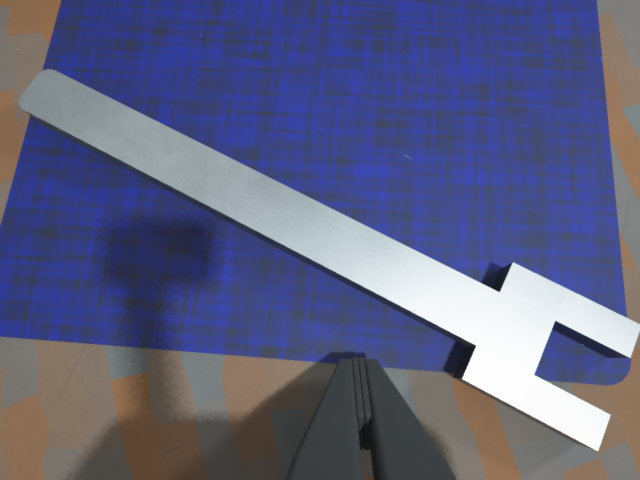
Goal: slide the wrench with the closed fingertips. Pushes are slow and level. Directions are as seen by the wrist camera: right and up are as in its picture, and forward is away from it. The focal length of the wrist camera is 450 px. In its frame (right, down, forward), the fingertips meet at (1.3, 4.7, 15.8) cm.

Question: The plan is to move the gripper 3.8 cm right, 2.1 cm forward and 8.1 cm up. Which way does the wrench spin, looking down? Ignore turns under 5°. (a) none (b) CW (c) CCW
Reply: c

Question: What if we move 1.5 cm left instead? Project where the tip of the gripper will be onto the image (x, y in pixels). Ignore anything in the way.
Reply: (315, 372)

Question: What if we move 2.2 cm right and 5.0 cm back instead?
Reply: (467, 434)

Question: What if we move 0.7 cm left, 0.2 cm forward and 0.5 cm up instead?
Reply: (336, 357)

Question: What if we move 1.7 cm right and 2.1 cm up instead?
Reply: (405, 311)
